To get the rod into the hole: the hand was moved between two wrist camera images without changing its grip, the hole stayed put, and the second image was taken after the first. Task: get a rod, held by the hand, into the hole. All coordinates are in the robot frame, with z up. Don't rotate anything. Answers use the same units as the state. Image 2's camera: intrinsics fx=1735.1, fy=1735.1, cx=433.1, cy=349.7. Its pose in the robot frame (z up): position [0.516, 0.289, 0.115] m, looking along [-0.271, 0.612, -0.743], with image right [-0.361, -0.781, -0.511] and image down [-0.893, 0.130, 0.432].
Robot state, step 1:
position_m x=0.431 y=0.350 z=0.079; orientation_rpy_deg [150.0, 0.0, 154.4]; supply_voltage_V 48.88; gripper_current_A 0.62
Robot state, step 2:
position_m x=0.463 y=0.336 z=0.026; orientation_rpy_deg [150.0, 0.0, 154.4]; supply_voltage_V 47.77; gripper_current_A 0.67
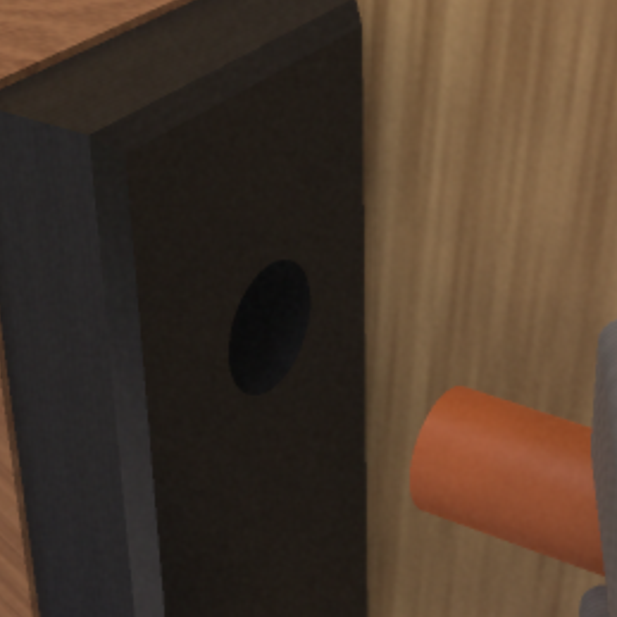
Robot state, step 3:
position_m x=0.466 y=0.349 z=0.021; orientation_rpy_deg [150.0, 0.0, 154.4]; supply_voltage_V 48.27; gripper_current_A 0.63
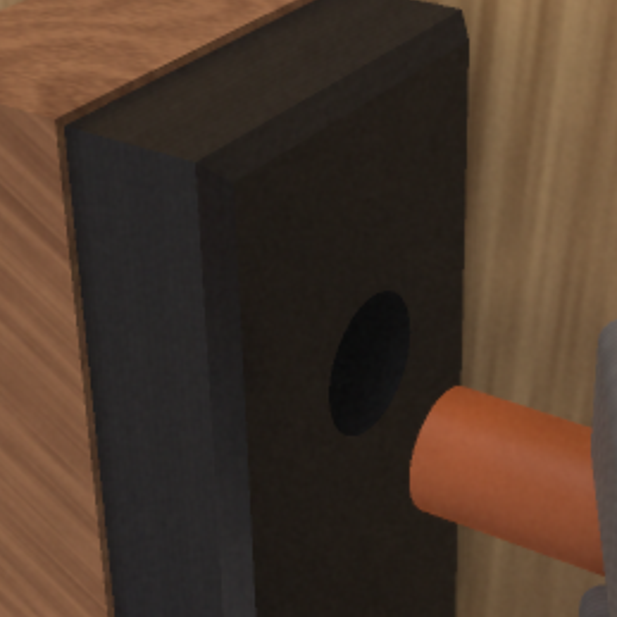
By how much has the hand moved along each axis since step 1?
x=0.035 y=-0.001 z=-0.058
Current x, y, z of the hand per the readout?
x=0.466 y=0.349 z=0.021
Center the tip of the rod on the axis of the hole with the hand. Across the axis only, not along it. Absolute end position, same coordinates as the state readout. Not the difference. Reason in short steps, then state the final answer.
Now at x=0.466 y=0.349 z=0.021
Move by x=0.000 y=0.000 z=-0.007
x: 0.466 + 0.000 = 0.466
y: 0.349 + 0.000 = 0.349
z: 0.021 - 0.007 = 0.014
Final answer: x=0.466 y=0.349 z=0.014
